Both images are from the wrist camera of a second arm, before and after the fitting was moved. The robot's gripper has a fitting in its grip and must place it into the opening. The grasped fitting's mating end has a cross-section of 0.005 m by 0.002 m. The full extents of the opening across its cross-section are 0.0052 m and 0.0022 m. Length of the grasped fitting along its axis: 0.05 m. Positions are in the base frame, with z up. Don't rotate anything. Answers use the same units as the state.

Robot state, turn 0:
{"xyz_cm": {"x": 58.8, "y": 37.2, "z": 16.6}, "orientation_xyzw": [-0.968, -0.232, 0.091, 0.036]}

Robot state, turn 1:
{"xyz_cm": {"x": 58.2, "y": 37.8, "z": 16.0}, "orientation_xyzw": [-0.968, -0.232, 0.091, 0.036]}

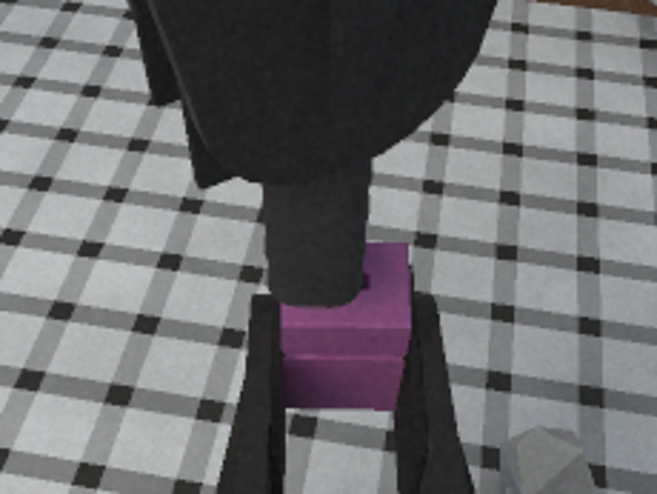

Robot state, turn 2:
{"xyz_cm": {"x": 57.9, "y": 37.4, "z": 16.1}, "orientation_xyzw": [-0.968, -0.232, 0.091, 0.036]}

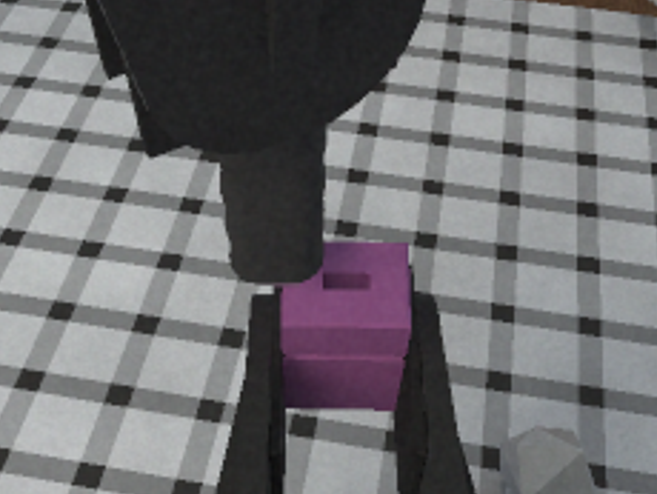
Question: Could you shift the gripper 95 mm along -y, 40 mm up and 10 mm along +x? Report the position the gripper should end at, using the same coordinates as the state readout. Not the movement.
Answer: {"x": 58.9, "y": 27.9, "z": 20.1}

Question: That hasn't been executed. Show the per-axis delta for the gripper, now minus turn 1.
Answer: {"x": -0.3, "y": -0.4, "z": 0.1}
